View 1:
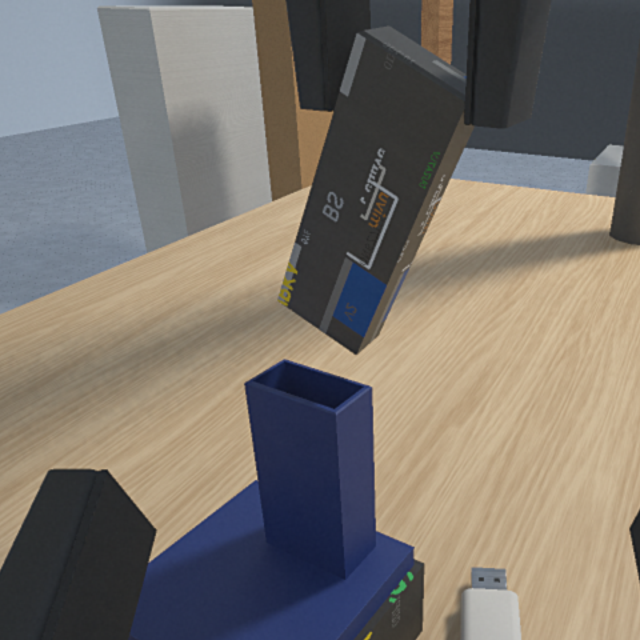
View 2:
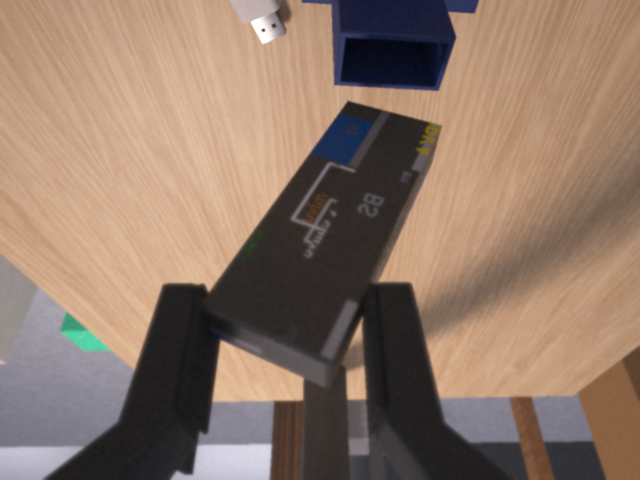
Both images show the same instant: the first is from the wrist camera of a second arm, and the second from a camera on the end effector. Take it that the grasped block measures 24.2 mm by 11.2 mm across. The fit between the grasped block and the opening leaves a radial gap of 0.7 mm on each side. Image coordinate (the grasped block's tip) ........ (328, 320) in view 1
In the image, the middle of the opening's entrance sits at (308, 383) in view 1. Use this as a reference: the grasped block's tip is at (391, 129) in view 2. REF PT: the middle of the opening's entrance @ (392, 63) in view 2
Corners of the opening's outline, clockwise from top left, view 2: (345, 37), (449, 43), (435, 87), (340, 81)
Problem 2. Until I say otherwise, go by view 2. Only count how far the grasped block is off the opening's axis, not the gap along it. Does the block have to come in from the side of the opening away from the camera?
Yes
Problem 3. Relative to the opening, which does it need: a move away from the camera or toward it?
toward
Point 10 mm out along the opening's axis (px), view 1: (305, 348)
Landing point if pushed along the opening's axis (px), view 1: (330, 366)
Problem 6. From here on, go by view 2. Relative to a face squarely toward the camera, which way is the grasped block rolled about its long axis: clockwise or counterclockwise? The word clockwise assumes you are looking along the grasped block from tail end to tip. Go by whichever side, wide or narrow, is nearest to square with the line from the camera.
Counterclockwise
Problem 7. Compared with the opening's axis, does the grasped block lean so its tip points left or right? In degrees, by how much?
23.1 degrees right
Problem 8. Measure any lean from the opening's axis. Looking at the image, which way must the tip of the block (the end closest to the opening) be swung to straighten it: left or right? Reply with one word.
left
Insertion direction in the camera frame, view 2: [0.00, -0.81, 0.59]
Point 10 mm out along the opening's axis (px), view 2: (396, 87)
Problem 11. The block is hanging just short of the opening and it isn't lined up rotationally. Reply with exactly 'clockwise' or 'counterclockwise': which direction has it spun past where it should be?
counterclockwise
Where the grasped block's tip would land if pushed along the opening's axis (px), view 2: (386, 97)
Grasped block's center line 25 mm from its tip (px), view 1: (358, 240)
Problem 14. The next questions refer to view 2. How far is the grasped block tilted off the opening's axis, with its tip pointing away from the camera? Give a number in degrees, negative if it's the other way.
10.0
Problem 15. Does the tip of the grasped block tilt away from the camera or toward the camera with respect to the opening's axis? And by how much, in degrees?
10.0 degrees away
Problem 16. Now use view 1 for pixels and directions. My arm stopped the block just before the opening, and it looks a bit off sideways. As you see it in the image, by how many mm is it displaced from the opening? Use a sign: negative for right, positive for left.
-6.1 mm
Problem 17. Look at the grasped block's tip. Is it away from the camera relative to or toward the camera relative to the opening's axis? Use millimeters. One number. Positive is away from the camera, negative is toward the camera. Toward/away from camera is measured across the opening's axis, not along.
8.2
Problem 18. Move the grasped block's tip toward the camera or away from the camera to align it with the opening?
Toward
